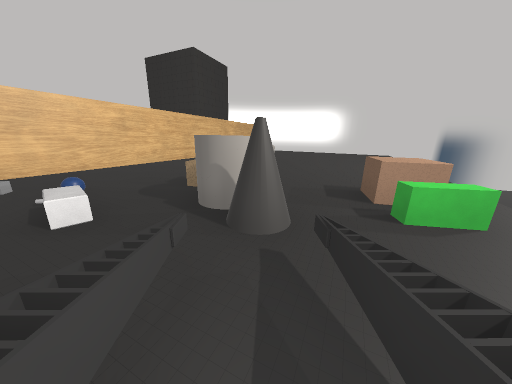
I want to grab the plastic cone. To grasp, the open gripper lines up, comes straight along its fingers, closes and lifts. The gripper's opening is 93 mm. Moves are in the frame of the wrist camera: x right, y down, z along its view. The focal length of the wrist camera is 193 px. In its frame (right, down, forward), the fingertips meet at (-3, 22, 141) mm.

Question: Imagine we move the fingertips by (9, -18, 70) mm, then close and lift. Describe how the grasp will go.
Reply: It's held firmly, and lifts cleanly.

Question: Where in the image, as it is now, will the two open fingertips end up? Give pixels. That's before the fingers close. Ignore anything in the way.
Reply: (218, 194) and (303, 195)

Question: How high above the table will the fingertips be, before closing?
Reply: 30 mm
